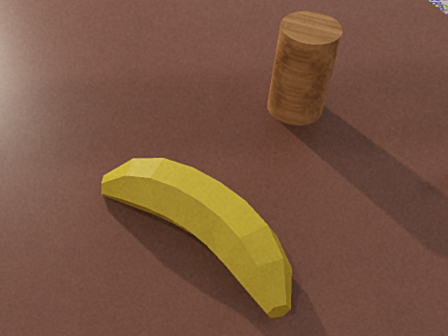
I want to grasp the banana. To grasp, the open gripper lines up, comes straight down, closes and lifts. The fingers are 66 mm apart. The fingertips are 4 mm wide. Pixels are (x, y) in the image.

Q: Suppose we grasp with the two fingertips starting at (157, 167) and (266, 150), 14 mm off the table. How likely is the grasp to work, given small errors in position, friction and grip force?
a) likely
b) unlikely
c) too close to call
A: b
